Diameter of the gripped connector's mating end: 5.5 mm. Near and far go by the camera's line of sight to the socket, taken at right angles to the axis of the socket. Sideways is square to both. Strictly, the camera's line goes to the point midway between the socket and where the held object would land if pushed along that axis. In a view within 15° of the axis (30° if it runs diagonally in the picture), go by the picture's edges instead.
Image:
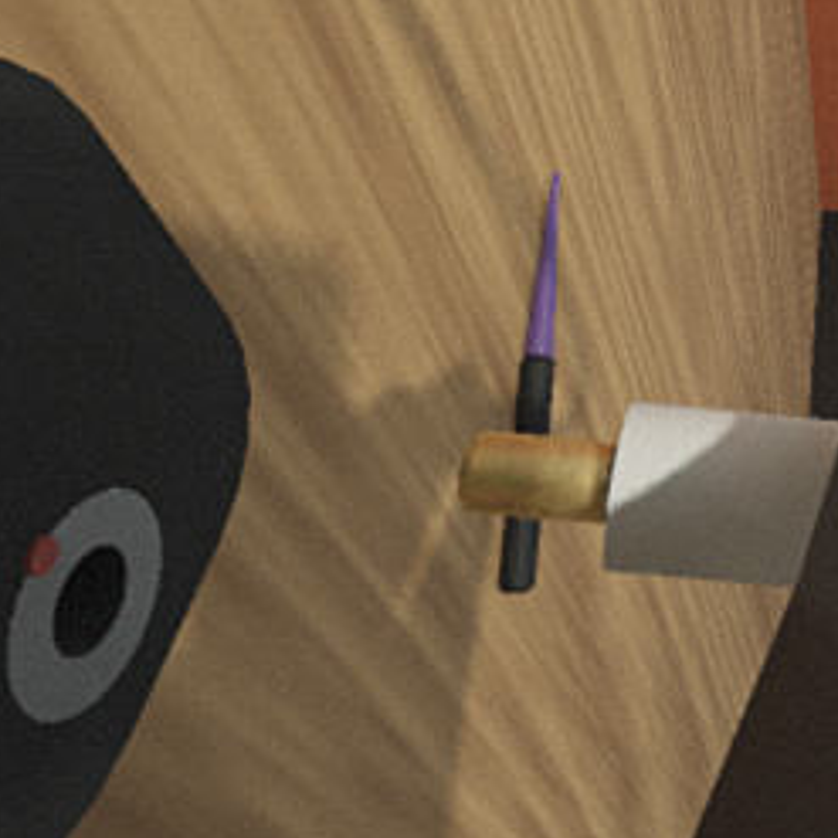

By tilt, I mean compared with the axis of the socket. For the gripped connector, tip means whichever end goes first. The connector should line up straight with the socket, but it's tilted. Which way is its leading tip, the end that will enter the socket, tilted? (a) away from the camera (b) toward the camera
b

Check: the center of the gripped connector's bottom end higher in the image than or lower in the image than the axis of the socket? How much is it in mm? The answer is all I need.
higher, 7.5 mm

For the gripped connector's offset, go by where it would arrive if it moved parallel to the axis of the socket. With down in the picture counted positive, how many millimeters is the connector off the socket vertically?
-7.5 mm

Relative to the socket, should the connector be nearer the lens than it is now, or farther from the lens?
Nearer

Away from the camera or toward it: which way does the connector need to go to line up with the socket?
toward

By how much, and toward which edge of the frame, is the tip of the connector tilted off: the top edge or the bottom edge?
5° toward the top edge

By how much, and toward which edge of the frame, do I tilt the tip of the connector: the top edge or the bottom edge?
5° toward the bottom edge

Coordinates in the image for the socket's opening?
[90, 600]

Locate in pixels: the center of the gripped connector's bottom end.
[466, 469]

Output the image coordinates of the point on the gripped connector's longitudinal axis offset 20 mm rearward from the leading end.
[744, 495]

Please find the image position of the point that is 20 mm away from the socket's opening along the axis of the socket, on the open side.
[438, 598]

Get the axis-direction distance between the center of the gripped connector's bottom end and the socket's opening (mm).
15.4 mm

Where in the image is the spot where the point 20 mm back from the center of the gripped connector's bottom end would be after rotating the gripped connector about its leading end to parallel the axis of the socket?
[744, 468]

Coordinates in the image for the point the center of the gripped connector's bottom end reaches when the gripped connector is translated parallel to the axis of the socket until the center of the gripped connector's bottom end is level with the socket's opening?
[251, 471]

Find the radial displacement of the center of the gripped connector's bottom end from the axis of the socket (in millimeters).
15.7 mm
